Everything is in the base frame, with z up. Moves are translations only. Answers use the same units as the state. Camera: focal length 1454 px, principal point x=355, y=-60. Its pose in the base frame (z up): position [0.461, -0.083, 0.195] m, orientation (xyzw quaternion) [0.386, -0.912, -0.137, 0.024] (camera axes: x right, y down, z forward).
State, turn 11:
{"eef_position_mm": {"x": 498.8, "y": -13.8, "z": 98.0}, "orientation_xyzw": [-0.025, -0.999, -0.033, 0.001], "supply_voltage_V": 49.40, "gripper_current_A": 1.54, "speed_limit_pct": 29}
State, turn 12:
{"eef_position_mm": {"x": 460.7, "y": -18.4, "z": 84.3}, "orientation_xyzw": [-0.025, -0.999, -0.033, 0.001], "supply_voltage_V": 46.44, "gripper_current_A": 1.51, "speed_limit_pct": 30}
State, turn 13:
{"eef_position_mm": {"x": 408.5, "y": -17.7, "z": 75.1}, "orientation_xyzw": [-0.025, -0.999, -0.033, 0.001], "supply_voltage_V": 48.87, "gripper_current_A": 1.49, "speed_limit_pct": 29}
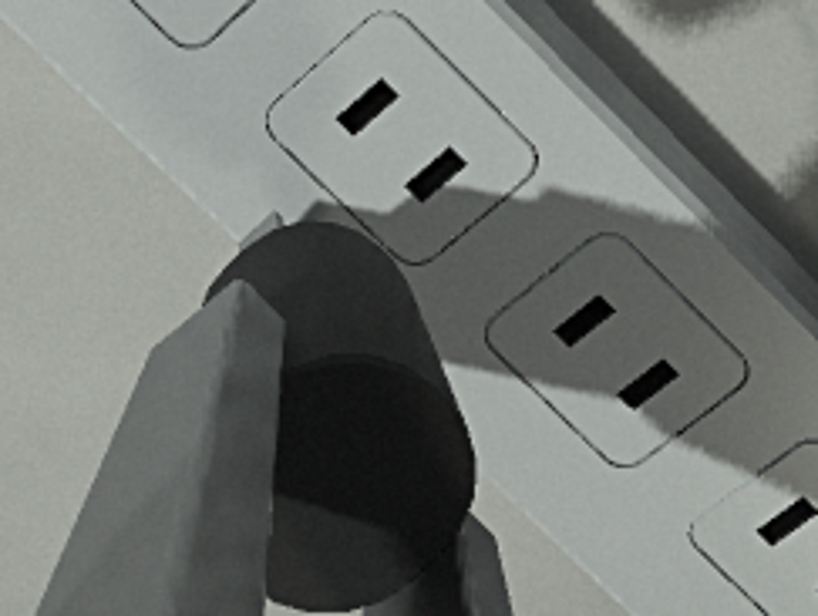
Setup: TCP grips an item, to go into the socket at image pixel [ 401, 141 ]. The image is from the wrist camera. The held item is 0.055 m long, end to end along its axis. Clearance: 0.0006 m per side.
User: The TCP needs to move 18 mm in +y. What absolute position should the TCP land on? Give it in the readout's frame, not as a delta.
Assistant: {"x": 408.5, "y": 0.3, "z": 75.1}
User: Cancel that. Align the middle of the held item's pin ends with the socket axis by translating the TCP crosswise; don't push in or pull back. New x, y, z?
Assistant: {"x": 409.0, "y": -36.7, "z": 75.1}
